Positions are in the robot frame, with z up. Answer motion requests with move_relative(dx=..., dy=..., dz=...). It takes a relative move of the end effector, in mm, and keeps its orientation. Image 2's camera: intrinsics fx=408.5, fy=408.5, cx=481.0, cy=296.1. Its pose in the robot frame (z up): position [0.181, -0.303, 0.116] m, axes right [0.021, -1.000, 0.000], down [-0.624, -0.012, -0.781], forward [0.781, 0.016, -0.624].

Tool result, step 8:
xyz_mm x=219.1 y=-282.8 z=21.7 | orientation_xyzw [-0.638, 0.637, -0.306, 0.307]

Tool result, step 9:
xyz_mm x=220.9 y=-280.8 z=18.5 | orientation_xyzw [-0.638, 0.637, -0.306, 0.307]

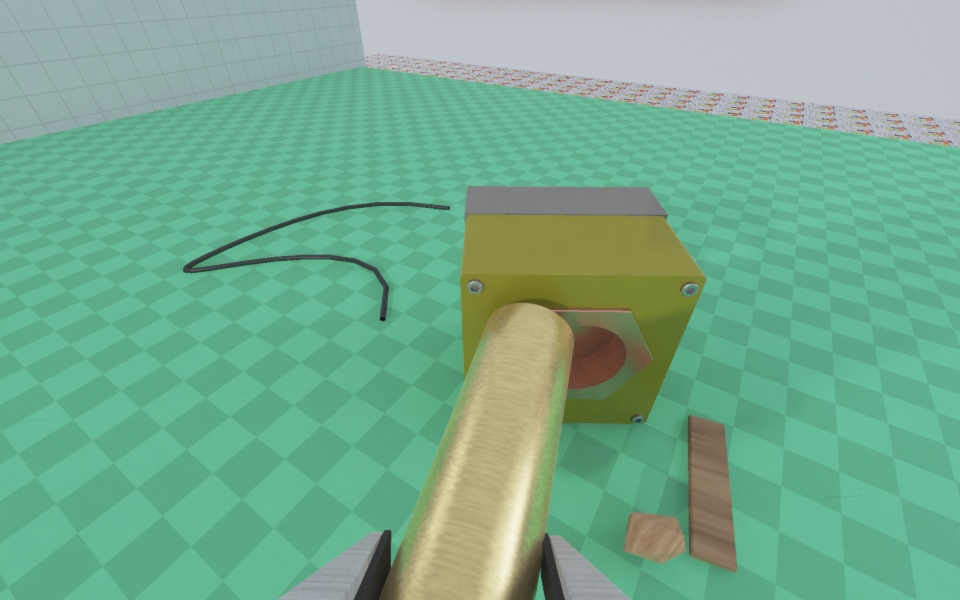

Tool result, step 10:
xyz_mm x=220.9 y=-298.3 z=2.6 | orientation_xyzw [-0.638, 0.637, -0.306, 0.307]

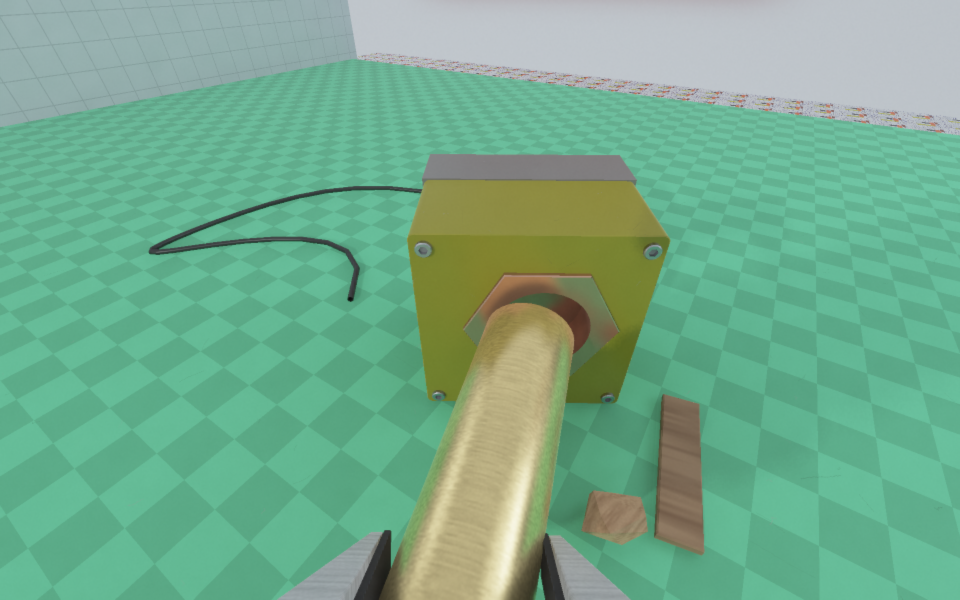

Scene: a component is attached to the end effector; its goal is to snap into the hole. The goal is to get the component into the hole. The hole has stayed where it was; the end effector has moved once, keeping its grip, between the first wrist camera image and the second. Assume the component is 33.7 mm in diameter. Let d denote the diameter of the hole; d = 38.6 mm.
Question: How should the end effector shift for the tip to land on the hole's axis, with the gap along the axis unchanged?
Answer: move_relative(dx=0.0, dy=-5.4, dz=-2.6)
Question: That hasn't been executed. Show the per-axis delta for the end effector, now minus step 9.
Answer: x=0.0 y=-17.5 z=-15.9
